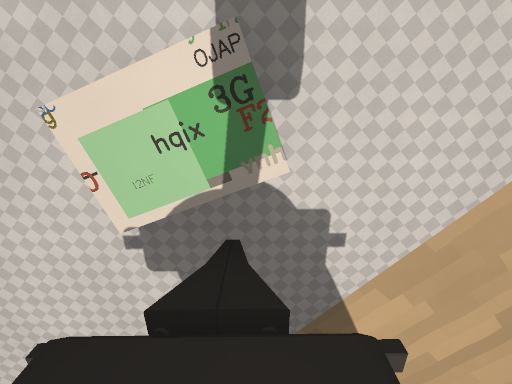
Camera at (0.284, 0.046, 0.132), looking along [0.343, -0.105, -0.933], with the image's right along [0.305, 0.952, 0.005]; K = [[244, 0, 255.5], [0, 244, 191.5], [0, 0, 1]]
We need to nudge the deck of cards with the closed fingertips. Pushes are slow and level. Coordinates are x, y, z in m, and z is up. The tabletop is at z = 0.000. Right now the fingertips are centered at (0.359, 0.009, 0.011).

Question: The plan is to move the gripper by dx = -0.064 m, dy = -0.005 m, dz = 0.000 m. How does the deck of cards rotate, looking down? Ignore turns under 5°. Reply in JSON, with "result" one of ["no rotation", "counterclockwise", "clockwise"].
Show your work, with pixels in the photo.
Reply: The push goes from (233, 250) to (180, 148).
In the photo, it goes mostly up.
The center of mass is at (175, 138).
The push's line passes through the center of mass.
Pushing up, through the center of mass, slides it with almost no turn.
Answer: {"result": "no rotation"}

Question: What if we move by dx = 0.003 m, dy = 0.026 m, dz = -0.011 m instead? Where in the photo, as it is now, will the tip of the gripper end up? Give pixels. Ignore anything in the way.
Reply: (276, 234)

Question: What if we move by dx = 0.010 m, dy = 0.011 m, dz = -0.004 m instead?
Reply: (256, 255)

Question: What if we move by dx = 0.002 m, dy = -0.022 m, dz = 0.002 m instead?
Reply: (199, 265)

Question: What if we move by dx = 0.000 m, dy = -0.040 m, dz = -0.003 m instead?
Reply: (172, 265)

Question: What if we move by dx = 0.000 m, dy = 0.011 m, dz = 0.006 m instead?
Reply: (251, 251)
